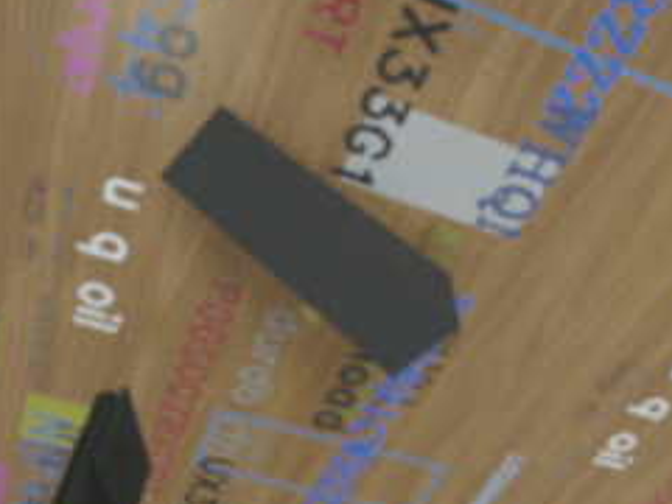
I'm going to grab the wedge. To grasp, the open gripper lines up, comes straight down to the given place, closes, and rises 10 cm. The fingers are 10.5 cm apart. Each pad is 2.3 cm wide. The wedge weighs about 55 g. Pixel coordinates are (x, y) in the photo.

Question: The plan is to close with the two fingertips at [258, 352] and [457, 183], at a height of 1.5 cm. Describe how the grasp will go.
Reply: It's held firmly, and lifts cleanly.
